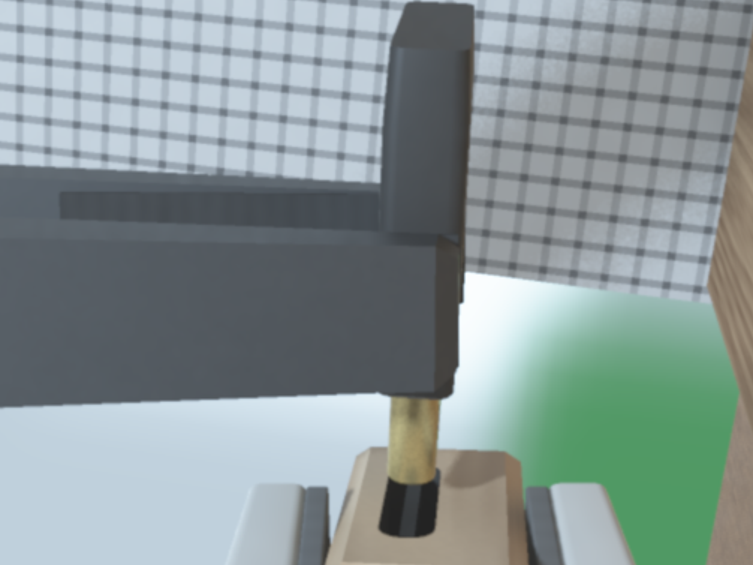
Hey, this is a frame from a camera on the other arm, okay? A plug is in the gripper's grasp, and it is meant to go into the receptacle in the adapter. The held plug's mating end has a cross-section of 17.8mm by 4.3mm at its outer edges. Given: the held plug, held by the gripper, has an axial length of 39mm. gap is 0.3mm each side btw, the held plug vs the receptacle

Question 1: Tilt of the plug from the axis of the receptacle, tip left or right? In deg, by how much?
2° left

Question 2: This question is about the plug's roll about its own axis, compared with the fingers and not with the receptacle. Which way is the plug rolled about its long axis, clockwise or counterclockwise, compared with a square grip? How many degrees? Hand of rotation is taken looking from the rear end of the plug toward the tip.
0°

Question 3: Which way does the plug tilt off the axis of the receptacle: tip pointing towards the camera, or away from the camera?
away

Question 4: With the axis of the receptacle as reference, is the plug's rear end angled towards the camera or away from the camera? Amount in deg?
9° towards

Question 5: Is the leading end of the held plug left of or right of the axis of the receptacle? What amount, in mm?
0.3 mm right

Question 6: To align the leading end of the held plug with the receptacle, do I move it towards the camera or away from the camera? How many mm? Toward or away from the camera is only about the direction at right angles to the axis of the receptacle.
5.8 mm towards

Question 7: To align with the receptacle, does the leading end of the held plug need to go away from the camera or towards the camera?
towards

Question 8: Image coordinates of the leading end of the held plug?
(415, 439)

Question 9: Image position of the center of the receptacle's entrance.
(411, 498)

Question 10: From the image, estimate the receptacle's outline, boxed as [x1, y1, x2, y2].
[378, 464, 441, 537]

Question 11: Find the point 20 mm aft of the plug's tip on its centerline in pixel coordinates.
(425, 240)

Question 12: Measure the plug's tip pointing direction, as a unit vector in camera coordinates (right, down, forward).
[-0.02, 0.93, 0.36]

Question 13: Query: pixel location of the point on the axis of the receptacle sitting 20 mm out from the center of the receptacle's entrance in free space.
(413, 284)

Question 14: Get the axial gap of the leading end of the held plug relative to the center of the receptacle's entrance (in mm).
3.6

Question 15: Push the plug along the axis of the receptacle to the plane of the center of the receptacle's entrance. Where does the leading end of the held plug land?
(414, 476)

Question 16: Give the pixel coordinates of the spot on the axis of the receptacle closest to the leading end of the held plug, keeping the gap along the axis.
(411, 460)
